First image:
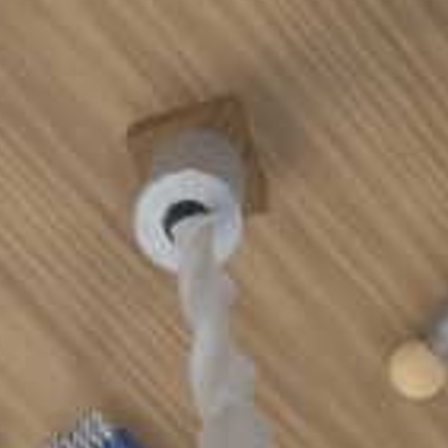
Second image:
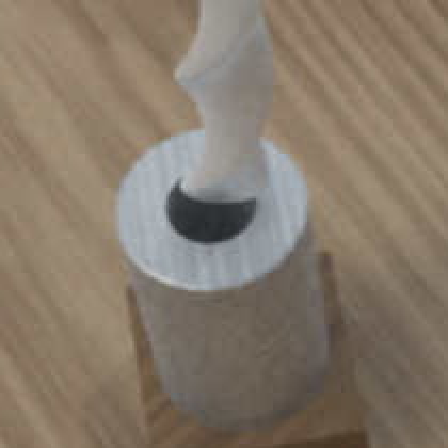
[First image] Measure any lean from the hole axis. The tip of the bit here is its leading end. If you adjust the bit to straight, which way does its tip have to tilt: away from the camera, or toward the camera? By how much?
Away from the camera, 6 degrees
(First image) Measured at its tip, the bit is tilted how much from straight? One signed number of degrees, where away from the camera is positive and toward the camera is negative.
-6°
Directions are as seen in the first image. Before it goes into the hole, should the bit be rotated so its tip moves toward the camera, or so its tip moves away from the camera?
It should be rotated so its tip moves away from the camera.
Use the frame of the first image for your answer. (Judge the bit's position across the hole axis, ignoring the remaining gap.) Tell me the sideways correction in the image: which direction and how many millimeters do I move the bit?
Left, 2 mm
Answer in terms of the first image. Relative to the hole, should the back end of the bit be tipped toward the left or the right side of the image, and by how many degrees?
Toward the left side, 9 degrees
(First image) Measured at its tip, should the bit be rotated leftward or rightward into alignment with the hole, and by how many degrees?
Rightward, 9°
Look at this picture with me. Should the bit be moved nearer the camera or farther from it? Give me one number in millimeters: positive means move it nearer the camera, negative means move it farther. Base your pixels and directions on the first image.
-1 mm
